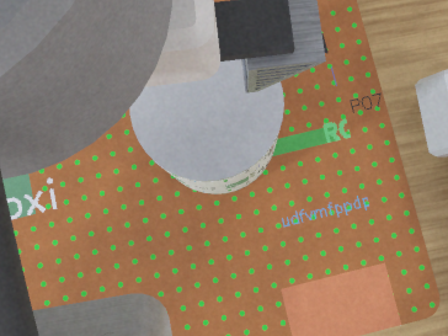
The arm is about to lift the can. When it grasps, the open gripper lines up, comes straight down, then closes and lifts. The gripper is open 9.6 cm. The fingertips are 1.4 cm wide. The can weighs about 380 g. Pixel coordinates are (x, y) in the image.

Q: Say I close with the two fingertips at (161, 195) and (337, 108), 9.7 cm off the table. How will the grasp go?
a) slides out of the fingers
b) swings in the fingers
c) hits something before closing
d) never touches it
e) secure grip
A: a
